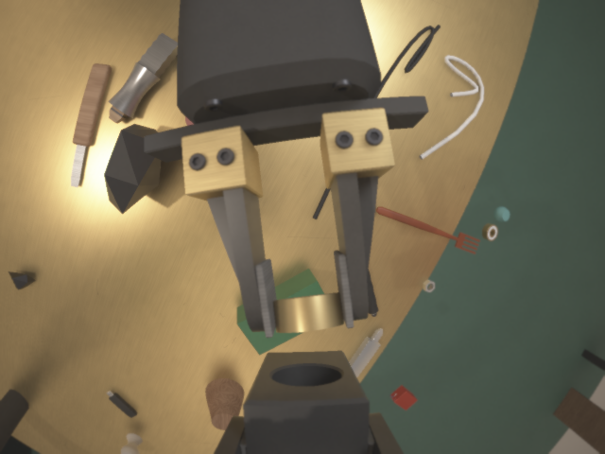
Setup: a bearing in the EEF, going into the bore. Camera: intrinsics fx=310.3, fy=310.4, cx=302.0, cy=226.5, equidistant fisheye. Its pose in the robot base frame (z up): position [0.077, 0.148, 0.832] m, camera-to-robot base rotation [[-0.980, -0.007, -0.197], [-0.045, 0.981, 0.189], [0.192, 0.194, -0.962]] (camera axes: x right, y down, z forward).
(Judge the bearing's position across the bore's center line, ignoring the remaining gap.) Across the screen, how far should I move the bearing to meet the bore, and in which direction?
1.4 mm to the left
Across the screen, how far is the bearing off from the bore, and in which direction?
1.4 mm to the right
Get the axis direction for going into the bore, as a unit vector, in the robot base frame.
[0.00, 0.94, 0.34]
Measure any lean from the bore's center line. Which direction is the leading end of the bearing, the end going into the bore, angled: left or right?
right
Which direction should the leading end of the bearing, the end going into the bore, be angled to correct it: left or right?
left
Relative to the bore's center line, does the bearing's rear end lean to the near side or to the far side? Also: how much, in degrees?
Far side, 5°
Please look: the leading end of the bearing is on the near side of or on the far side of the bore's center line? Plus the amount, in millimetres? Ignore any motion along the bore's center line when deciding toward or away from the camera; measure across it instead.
Far side, 1.7 mm
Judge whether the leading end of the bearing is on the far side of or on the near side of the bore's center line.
Far side
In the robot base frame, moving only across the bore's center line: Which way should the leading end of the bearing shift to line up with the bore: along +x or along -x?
+x
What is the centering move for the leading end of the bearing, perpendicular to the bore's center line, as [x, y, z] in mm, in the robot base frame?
[1.7, -0.5, 1.3]
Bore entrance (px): [306, 373]
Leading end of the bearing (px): [310, 327]
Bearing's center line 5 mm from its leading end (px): [308, 311]
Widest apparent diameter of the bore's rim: 70 px
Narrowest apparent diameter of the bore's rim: 22 px
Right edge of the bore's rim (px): [341, 372]
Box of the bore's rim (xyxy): [271, 363, 341, 385]
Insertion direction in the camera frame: [0.02, 0.99, -0.15]
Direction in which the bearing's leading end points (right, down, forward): [0.12, 0.96, -0.24]
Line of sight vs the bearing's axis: 85°
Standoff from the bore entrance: 14.4 mm
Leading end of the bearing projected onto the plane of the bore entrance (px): [311, 371]
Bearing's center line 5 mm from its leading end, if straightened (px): [310, 311]
